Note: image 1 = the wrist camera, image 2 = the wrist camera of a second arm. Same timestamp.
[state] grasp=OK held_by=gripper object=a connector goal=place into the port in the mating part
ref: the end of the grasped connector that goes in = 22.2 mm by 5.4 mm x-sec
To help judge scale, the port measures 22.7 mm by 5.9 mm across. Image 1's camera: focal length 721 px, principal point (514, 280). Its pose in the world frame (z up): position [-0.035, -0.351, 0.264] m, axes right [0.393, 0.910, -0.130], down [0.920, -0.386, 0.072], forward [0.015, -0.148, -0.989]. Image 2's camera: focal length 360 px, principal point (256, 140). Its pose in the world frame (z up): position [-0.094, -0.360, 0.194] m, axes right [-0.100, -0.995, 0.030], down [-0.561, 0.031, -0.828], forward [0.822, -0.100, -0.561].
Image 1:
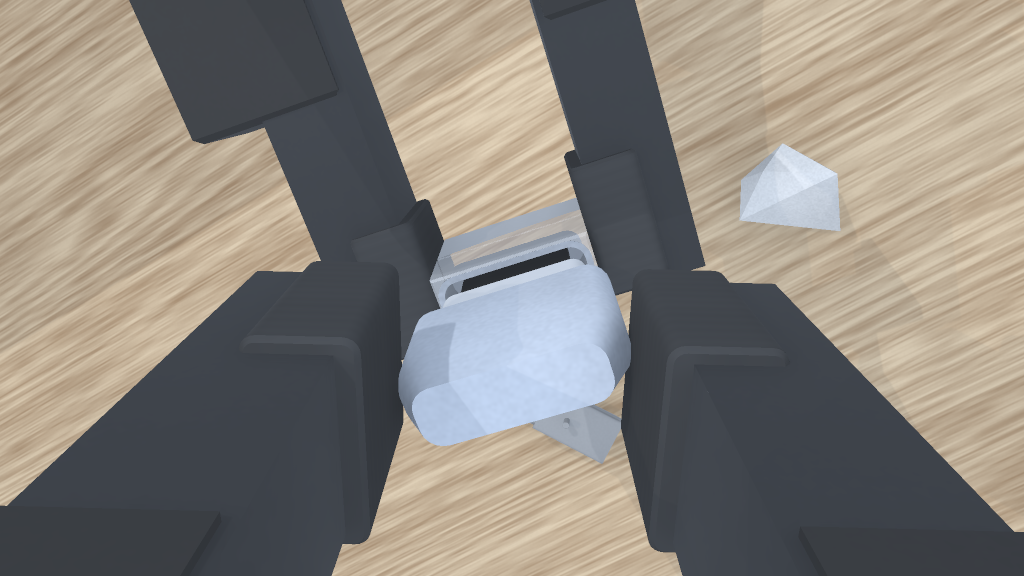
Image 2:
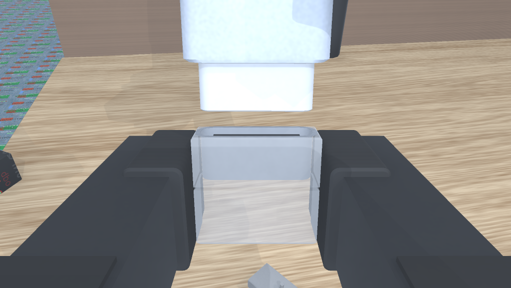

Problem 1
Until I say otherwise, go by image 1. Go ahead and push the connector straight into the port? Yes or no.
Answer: Yes. It's lined up and straight, so guide it straight in.
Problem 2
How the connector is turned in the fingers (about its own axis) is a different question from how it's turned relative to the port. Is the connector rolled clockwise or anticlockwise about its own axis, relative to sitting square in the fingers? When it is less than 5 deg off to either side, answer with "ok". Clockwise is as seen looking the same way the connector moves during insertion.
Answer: anticlockwise
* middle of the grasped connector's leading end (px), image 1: (515, 293)
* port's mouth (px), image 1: (516, 282)
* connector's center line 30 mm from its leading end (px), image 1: (512, 389)
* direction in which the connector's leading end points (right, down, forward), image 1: [0.01, -0.33, 0.94]
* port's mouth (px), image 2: (256, 131)
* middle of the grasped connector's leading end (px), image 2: (256, 108)
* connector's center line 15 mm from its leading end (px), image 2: (256, 30)
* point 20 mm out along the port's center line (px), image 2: (256, 29)
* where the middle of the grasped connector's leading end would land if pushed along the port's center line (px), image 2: (256, 131)
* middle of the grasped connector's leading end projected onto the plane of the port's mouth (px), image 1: (516, 282)
